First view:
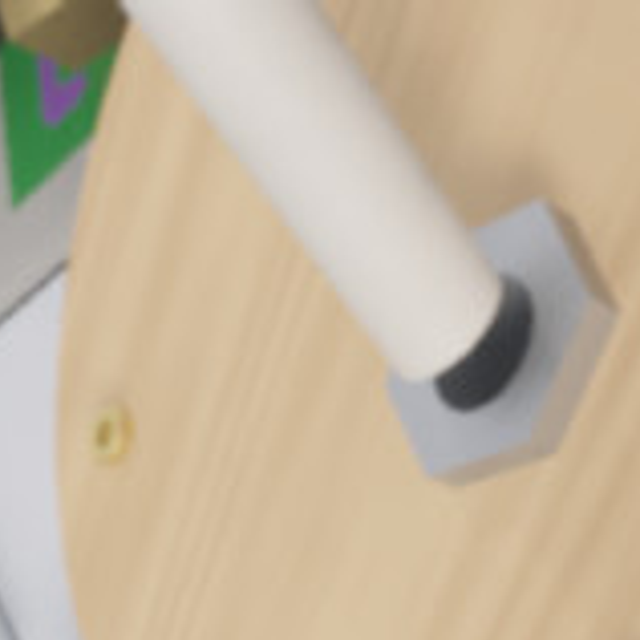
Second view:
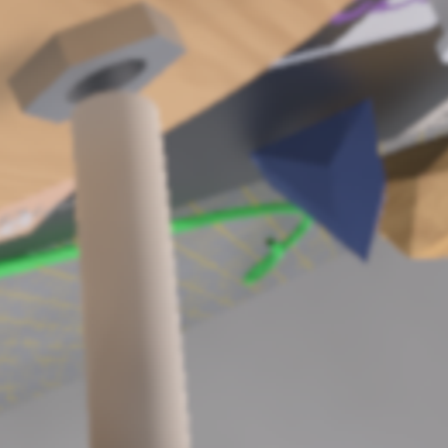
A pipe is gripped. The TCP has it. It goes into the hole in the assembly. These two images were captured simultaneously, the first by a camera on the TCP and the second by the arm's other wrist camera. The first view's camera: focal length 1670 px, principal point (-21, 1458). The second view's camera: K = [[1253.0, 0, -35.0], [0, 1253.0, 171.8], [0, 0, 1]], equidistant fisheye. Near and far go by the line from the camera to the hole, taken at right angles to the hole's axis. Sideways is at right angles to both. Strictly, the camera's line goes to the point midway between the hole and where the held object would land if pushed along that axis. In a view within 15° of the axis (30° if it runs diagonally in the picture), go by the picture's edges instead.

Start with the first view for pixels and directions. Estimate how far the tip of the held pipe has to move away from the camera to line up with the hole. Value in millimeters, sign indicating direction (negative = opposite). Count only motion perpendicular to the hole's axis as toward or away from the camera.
-1
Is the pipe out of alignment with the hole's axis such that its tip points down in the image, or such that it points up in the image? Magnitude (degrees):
22 deg down
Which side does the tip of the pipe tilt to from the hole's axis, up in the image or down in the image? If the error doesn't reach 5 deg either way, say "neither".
down
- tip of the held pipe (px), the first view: (446, 324)
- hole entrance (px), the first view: (481, 343)
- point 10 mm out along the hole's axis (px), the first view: (379, 297)
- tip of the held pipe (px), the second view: (114, 116)
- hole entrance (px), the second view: (106, 81)
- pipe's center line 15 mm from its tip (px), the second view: (127, 278)
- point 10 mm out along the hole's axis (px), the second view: (155, 186)
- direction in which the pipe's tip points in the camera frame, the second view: [-0.01, -0.86, 0.51]
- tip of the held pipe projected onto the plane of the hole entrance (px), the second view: (99, 84)
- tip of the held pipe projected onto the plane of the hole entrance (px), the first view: (476, 338)
